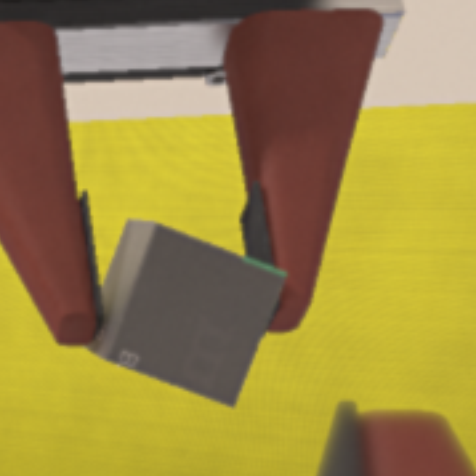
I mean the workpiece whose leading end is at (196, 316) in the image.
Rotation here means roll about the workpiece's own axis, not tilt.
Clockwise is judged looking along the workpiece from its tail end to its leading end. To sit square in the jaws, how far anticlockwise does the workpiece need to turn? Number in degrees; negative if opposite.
-24
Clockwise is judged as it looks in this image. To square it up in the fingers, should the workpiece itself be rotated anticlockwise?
Yes
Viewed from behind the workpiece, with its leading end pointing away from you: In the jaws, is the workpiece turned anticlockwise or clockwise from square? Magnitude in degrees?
24 degrees anticlockwise
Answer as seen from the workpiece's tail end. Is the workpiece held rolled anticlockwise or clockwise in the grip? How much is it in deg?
24 degrees anticlockwise
